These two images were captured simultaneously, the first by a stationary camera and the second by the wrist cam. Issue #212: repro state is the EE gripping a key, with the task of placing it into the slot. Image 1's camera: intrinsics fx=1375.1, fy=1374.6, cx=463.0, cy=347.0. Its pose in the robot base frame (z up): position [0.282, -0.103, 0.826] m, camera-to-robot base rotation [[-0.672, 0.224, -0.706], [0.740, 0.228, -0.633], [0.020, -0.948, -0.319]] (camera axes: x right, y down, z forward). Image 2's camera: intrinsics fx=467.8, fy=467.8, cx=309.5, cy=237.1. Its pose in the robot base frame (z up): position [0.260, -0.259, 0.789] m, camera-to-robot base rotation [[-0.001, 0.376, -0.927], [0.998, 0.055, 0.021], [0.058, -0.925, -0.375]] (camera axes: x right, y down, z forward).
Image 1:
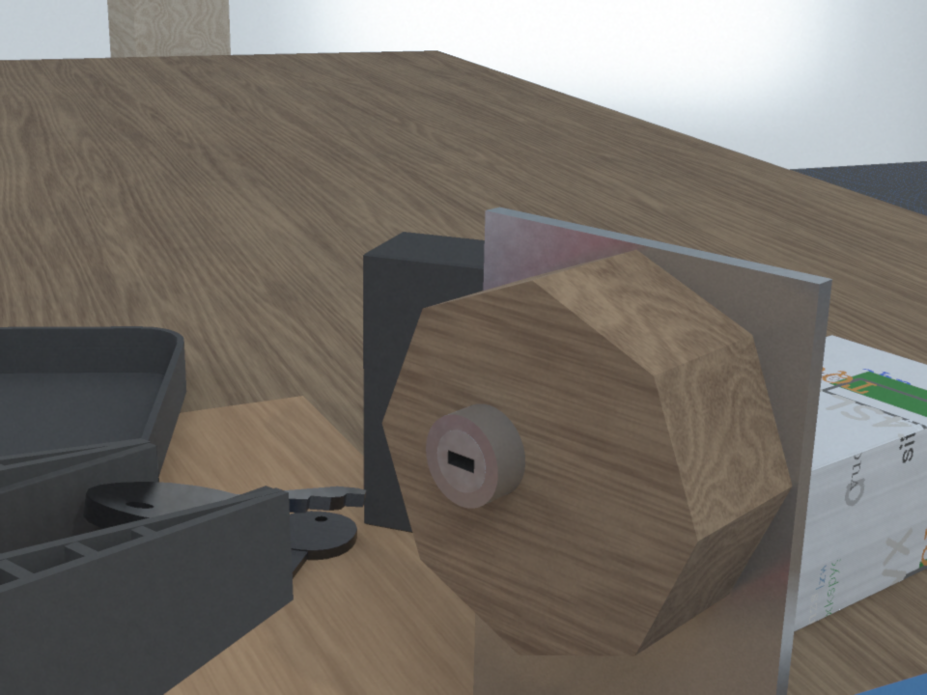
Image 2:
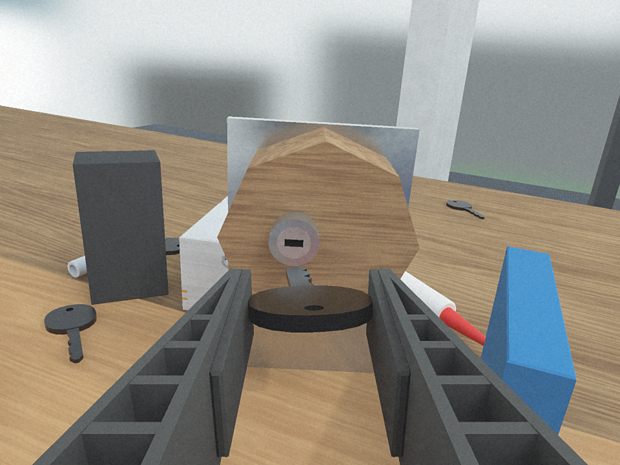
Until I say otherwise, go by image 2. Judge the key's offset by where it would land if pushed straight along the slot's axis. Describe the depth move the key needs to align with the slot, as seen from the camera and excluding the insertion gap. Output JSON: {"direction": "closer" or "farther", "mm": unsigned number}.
{"direction": "farther", "mm": 2.4}
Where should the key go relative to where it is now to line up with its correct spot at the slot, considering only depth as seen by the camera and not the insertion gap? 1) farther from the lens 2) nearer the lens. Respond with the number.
1
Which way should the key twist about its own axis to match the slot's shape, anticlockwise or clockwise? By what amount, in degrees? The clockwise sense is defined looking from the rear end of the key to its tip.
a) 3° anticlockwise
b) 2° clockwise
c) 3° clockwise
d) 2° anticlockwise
c
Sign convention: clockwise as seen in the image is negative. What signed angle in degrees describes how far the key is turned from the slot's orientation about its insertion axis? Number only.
3
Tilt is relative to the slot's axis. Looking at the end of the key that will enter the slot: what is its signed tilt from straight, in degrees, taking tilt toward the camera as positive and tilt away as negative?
-16°
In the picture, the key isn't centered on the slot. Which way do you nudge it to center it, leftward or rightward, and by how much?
Leftward, 1.3 mm
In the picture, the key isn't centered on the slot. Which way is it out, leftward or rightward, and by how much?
Rightward, 1.3 mm
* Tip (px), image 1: [361, 495]
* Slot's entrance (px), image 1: [461, 461]
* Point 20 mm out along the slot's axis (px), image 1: [384, 493]
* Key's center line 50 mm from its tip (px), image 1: [137, 516]
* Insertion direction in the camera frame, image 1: [0.67, -0.22, 0.71]
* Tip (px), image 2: [295, 270]
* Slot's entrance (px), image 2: [293, 243]
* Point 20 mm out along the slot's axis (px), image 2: [291, 267]
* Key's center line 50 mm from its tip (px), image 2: [314, 316]
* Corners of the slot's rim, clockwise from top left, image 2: [284, 239], [303, 240], [303, 247], [284, 246]
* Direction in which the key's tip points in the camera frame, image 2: [-0.10, -0.11, 0.99]
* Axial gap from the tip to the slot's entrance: 27.0 mm
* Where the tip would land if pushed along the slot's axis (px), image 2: [298, 237]
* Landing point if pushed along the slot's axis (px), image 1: [466, 452]
